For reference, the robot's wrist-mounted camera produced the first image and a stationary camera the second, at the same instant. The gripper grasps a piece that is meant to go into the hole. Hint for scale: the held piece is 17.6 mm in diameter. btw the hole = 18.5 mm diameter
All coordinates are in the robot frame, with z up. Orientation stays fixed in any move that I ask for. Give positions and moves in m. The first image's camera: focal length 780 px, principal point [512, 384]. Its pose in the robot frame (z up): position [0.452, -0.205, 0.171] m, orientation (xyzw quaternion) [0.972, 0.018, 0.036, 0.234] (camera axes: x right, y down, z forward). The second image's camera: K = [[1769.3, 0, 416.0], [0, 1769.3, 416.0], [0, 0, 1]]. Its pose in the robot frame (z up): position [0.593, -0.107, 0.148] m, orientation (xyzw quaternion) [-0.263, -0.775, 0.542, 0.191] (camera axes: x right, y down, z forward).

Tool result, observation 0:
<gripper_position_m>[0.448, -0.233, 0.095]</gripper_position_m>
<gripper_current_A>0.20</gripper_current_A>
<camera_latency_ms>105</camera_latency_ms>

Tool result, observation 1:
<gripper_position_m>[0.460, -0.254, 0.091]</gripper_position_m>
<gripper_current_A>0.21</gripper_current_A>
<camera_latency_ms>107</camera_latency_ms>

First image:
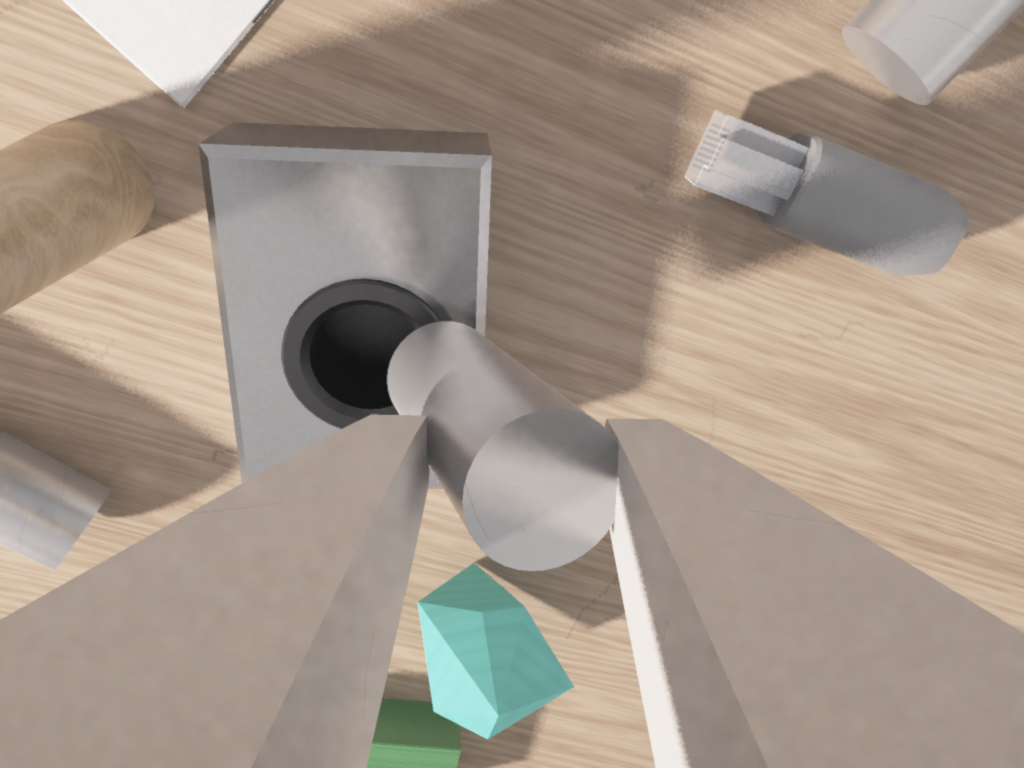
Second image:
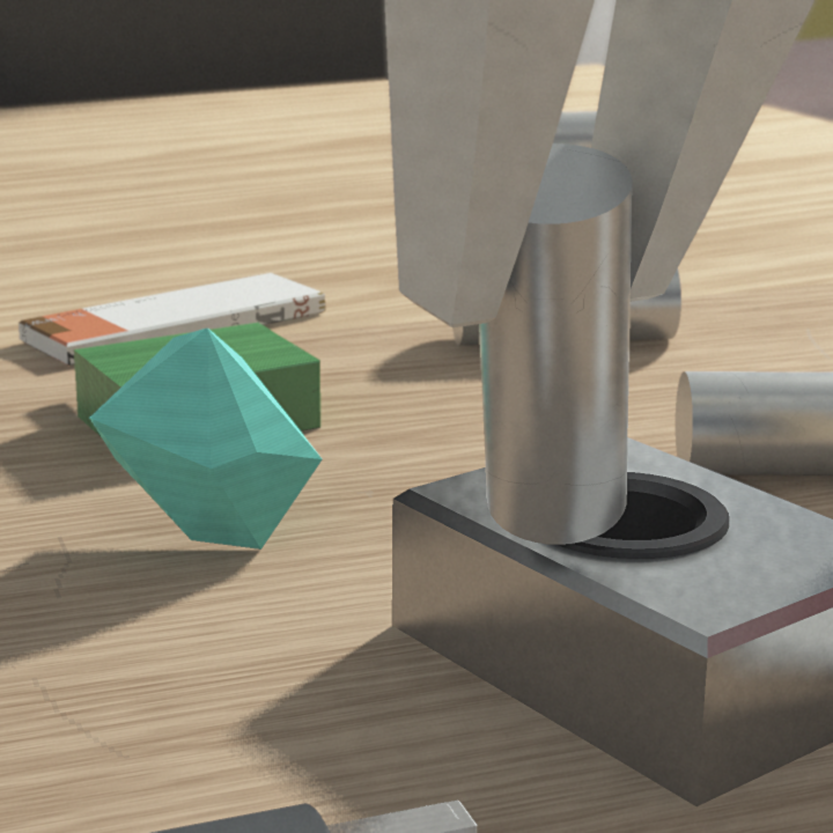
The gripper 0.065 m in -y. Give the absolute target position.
[0.460, -0.319, 0.091]
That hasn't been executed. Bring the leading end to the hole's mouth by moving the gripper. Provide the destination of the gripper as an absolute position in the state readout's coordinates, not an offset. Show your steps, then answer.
Now at [0.460, -0.254, 0.091]
Move by [-0.012, 0.000, -0.004]
x: 0.460 - 0.012 = 0.448
y: -0.254 + 0.000 = -0.254
z: 0.091 - 0.004 = 0.087
Final answer: [0.448, -0.254, 0.087]
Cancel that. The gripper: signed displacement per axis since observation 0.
[0.012, -0.021, -0.004]
